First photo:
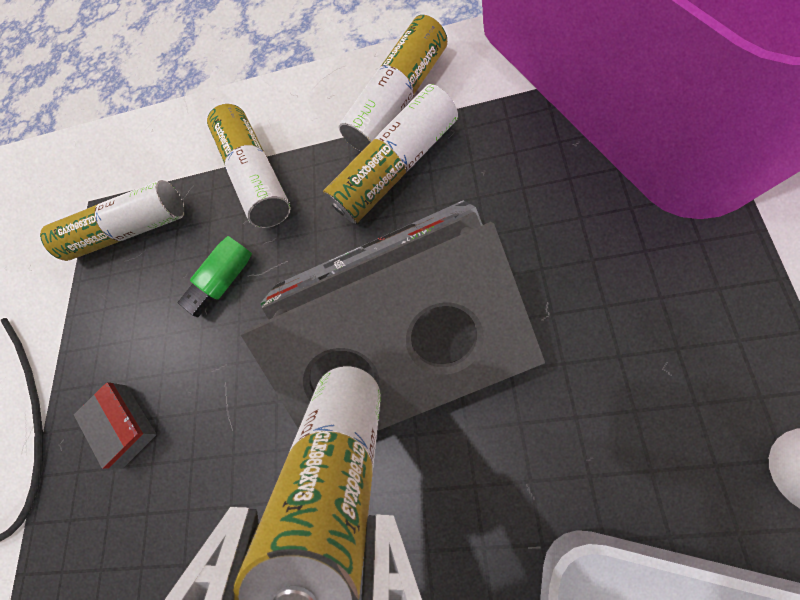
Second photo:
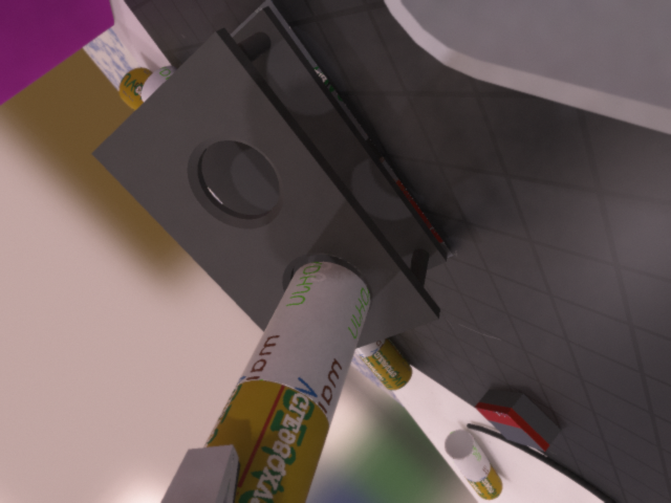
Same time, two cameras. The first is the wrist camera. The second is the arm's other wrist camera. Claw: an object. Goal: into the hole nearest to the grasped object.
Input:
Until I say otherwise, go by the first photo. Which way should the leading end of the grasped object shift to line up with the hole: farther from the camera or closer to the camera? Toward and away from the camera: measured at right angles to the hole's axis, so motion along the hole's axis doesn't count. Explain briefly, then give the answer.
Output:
The first photo: tip at (348, 395), hole at (341, 382)
The second photo: tip at (331, 292), hole at (326, 291)
Let g be the gap along the axis, d the offset away from the first photo's camera, and s the offset to the right in the first photo
s ≈ 2.8 mm
In the first photo it looks 3.7 mm out along the axis: 0.49 g + 0.87 d - 0.02 s = 3.7
In the second photo it looks -0.2 mm out along the axis: 0.69 g - 0.27 d - 0.67 s = -0.2
Solving: g = 3.4 mm, d = 2.4 mm
Answer: Closer

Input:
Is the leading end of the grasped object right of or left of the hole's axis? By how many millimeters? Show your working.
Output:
Tip at (348, 395), hole at (341, 382)
Gap along the axis ≈ 3.4 mm
Pushed straight in, it lands at (349, 390)
Its miss has a component of 8.6 px right
Scale that way ≈ 3.05 px/mm
Offset = 8.6 / 3.05 = 2.8 mm
Answer: 2.8 mm right

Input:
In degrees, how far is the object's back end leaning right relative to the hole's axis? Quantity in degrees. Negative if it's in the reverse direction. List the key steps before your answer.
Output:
Tip at (348, 395)
50 mm back along its center line: (318, 511)
If it were straight, that would be at (330, 519)
The difference has a component of 13.5 px left
At about 4.74 px/mm, that's 13.5 / 4.74 = 2.8 mm
Its back end leans asin(2.8 / 50) = 3° that way, so its tip points right
Answer: -3

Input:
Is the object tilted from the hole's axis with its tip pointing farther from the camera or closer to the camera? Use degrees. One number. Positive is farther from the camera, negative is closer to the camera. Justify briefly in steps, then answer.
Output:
Tip at (348, 395)
50 mm back along its center line: (318, 511)
If it were straight, that would be at (330, 519)
The difference has a component of 6.0 px closer to the camera
At about 3.75 px/mm, that's 6.0 / 3.75 = 1.6 mm
Its back end leans asin(1.6 / 50) = 2° that way, so its tip points farther from the camera
Answer: 2

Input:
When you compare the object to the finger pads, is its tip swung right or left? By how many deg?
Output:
3 degrees right
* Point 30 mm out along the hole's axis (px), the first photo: (331, 439)
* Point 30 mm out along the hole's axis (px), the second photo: (290, 378)
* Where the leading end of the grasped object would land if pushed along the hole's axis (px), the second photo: (334, 284)

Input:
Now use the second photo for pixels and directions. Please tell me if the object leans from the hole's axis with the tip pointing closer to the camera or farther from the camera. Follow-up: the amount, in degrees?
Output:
4 degrees closer

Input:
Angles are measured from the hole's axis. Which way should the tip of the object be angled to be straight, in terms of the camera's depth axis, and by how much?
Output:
Away from the camera, 4°
